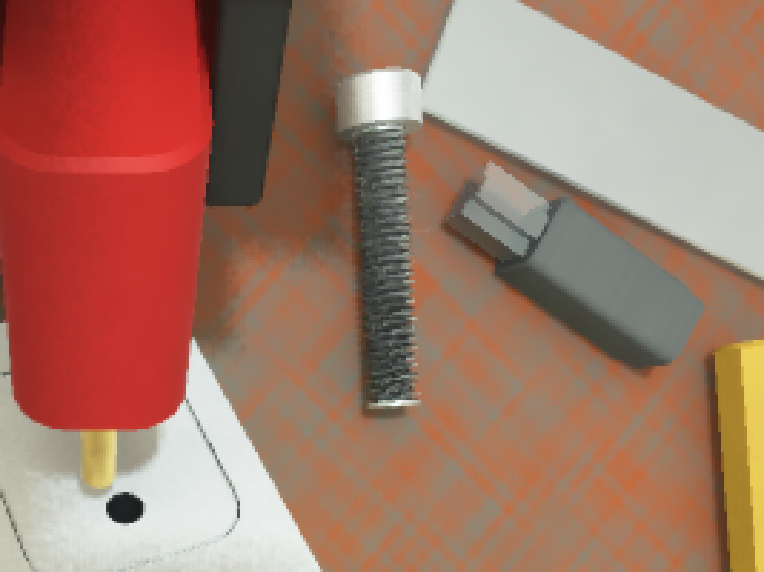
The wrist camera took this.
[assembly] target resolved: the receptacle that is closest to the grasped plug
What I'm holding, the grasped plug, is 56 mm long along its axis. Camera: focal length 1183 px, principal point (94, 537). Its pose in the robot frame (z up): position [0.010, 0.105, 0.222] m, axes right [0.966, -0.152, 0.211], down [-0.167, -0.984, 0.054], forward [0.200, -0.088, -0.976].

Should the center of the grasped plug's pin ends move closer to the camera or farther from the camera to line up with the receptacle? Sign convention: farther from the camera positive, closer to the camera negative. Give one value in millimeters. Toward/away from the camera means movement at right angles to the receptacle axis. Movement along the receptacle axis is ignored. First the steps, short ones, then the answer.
Tip at (98, 418), receptacle at (100, 454)
Gap along the axis ≈ 6.5 mm
Pushed straight in, it lands at (98, 448)
Its miss has a component of 5.3 px farther from the camera
Scale that way ≈ 5.86 px/mm
Offset = 5.3 / 5.86 = 0.9 mm
Answer: -0.9

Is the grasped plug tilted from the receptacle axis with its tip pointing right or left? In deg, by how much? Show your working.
Tip at (98, 418)
50 mm back along its center line: (100, 90)
If it were straight, that would be at (100, 90)
The difference has a component of 0.0 px right
At about 10.39 px/mm, that's 0.0 / 10.39 = 0.0 mm
Its rear end leans asin(0.0 / 50) = 0° that way
Answer: 0°

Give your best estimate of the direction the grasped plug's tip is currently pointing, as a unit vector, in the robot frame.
[0.08, -0.61, -0.79]

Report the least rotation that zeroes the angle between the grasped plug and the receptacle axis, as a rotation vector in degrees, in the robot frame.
[0, 0, 0]

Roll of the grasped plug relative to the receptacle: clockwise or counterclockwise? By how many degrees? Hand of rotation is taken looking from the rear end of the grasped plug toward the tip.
20° clockwise

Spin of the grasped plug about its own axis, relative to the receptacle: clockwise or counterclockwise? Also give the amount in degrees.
20° clockwise
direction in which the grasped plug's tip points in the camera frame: [0.00, 0.55, 0.84]
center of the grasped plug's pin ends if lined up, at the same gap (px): (100, 423)
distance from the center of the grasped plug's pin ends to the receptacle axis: 0.9 mm
